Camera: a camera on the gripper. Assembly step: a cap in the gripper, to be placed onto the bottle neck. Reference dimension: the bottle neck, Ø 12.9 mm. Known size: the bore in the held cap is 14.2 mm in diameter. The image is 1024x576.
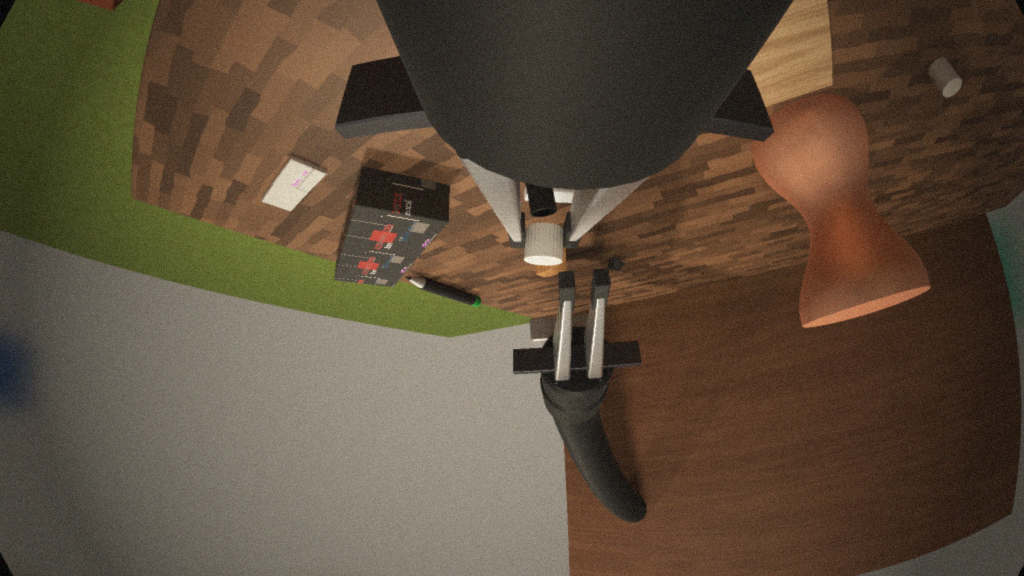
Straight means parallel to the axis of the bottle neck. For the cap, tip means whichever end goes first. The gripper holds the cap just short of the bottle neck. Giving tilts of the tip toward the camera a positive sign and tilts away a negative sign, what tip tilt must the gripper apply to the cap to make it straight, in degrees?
+4°
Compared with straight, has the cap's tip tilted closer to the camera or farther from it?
Farther from the camera.
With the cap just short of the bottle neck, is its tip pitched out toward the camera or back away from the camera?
Back away from the camera
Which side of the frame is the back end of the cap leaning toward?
Left
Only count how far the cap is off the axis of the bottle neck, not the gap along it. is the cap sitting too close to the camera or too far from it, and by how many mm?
too far from the camera, 9 mm
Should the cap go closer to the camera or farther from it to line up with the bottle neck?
Closer
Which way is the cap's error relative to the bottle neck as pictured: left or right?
Left
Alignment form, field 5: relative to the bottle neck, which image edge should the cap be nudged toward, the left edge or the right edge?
Right edge
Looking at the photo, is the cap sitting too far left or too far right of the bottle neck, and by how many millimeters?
Too far left, 1 mm
